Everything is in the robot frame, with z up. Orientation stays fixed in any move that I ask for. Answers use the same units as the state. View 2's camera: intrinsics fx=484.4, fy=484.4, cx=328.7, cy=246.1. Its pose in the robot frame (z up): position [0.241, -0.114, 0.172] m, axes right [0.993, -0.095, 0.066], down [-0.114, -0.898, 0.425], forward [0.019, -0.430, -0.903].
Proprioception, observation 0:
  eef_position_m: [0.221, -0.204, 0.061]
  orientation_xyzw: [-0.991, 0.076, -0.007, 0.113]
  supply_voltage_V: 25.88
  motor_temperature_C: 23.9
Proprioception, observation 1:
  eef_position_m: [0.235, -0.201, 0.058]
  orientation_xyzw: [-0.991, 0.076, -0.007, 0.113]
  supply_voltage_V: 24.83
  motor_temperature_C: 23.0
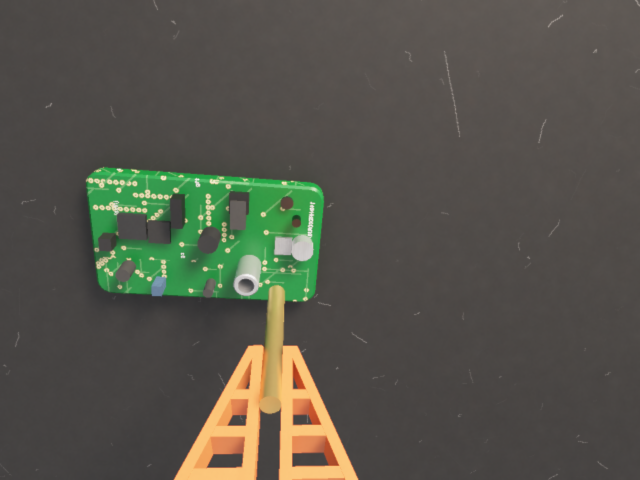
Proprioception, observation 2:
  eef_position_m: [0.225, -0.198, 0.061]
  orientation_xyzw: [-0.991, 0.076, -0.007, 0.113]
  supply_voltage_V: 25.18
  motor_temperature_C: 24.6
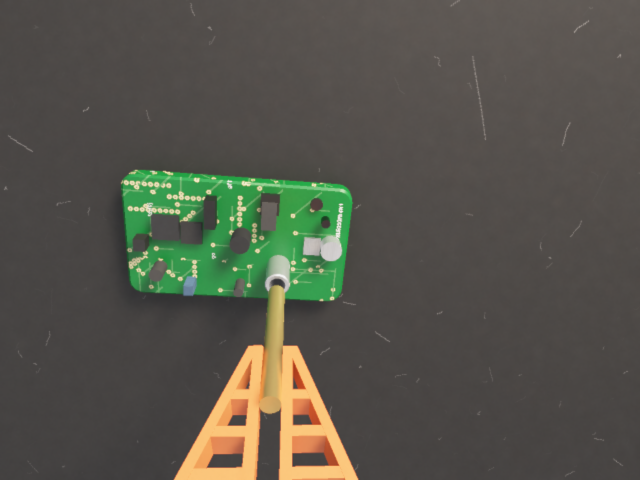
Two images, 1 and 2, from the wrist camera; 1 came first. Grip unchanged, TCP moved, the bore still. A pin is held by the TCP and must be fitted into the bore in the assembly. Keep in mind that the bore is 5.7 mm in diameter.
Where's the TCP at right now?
[0.225, -0.198, 0.061]
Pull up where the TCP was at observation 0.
[0.221, -0.204, 0.061]
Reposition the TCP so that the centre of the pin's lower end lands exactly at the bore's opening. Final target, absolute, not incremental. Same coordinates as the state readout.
[0.225, -0.198, 0.056]
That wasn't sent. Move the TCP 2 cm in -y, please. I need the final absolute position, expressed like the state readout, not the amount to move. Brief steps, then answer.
Now at [0.225, -0.198, 0.061]
Move by [0.000, -0.020, 0.000]
x: 0.225 + 0.000 = 0.225
y: -0.198 - 0.020 = -0.218
z: 0.061 + 0.000 = 0.061
Answer: [0.225, -0.218, 0.061]
